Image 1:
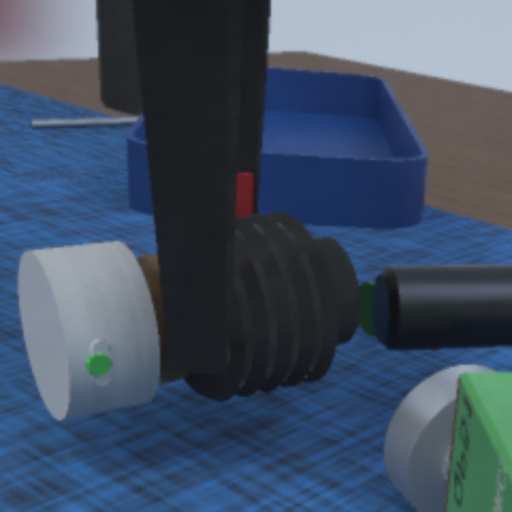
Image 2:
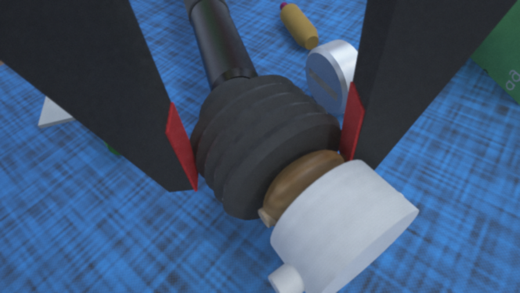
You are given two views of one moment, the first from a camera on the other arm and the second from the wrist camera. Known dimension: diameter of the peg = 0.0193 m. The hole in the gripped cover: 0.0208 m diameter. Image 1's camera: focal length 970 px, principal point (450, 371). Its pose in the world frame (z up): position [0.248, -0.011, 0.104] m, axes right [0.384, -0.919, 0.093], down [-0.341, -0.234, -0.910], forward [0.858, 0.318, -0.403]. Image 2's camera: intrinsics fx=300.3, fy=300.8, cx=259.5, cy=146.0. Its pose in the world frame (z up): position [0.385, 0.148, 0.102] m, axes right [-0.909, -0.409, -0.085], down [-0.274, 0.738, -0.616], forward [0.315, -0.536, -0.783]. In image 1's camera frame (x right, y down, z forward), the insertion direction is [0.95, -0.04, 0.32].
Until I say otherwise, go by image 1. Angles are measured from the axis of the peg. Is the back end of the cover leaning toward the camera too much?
Yes

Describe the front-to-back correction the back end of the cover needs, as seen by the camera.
Leaning away from the camera

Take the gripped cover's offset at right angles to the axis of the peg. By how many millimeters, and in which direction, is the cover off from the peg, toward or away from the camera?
3 mm away from the camera
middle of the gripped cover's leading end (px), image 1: (333, 291)
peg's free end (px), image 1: (380, 308)
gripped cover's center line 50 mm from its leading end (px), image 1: (109, 326)
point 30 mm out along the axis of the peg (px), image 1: (244, 311)
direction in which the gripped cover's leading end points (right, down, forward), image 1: [0.81, -0.18, 0.56]
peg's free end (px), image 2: (237, 92)
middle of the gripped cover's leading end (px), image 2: (230, 108)
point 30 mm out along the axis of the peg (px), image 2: (260, 153)
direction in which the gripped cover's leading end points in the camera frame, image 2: [-0.56, -0.63, 0.54]
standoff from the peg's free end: 10 mm
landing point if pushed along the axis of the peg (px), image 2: (224, 90)
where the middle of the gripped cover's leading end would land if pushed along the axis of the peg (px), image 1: (376, 290)
